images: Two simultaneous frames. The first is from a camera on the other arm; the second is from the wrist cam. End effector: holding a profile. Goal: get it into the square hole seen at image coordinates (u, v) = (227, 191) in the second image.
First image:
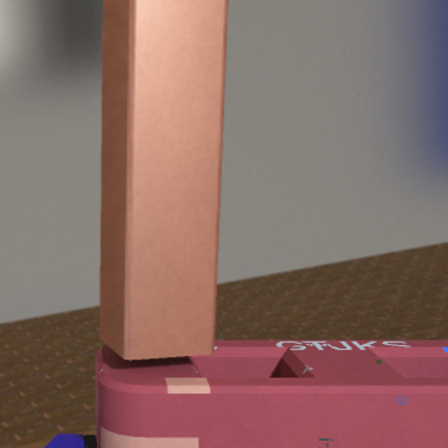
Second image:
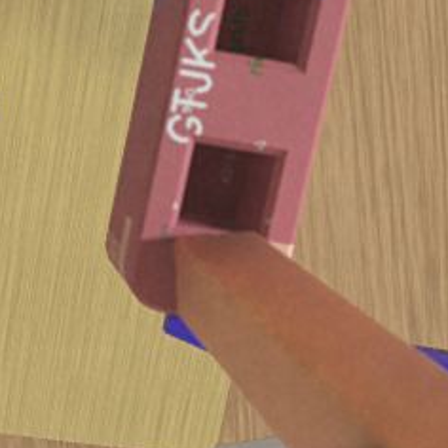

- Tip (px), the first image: (155, 345)
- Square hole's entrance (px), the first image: (245, 361)
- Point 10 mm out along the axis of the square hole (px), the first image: (248, 301)
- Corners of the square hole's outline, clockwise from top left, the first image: (192, 349), (282, 349), (304, 374), (205, 374)
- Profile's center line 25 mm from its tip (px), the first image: (158, 190)
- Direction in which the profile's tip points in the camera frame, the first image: [0.00, 0.97, 0.24]
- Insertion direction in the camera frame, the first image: [0.00, 0.97, 0.24]
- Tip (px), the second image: (217, 274)
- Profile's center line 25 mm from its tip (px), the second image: (249, 305)
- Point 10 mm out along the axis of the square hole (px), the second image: (240, 199)
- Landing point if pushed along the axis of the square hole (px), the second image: (214, 271)
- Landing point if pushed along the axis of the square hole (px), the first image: (154, 362)
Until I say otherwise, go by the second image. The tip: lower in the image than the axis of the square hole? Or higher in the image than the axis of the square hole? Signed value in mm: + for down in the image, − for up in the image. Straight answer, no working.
14.9
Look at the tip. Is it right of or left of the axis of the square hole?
Left
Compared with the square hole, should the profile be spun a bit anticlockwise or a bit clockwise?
clockwise
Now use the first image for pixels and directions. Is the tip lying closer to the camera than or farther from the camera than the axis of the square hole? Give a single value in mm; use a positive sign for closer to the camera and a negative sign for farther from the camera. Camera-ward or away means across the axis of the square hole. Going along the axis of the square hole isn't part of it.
2.9
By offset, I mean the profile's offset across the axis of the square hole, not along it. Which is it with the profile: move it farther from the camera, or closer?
Move it farther from the camera, 2.9 mm.
